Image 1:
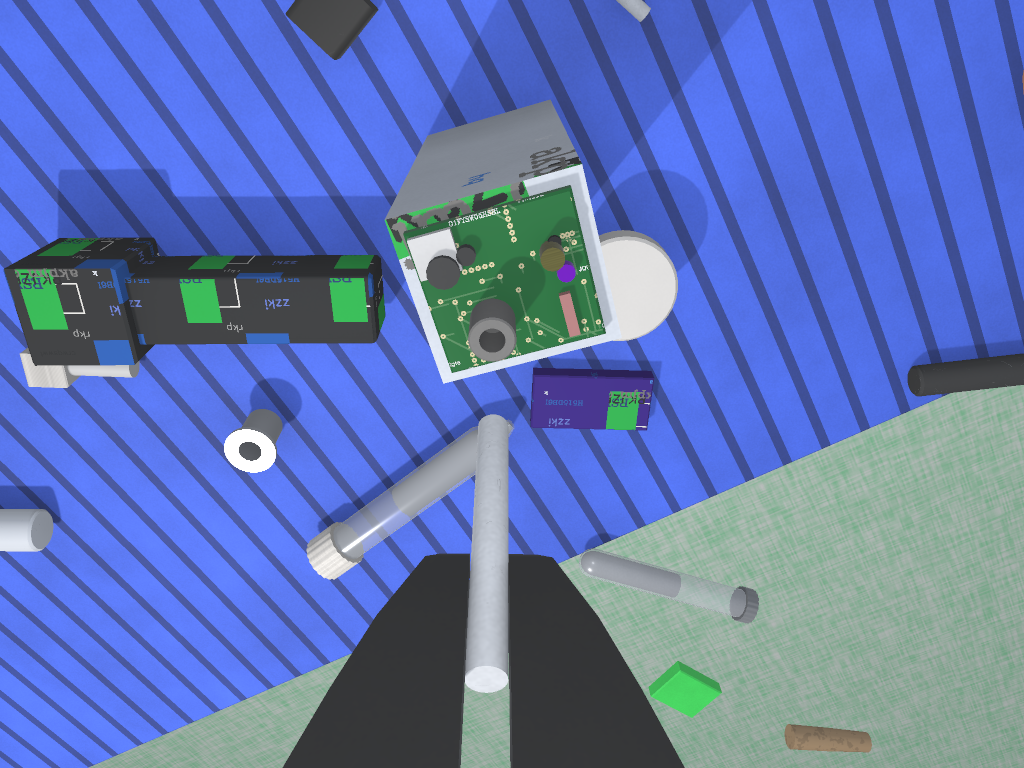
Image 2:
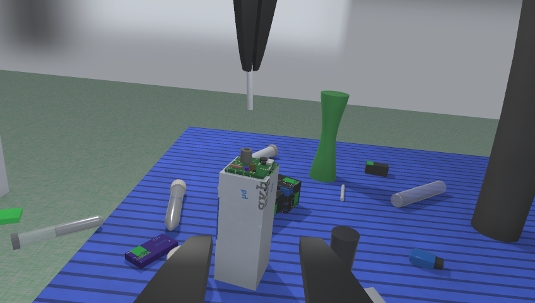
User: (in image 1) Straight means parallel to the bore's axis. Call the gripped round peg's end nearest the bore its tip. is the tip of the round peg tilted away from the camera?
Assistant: no
